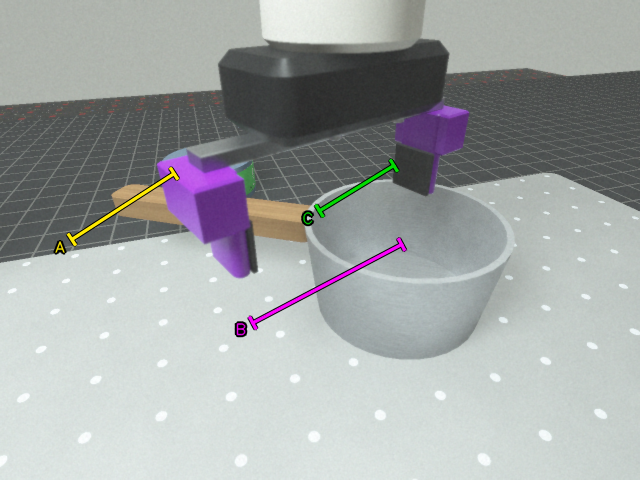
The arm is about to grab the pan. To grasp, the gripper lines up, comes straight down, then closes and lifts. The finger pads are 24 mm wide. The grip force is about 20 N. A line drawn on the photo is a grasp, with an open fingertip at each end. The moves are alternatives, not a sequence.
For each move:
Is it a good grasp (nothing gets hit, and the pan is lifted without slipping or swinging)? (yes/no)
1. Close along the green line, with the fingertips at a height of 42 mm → no
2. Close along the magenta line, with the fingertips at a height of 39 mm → yes
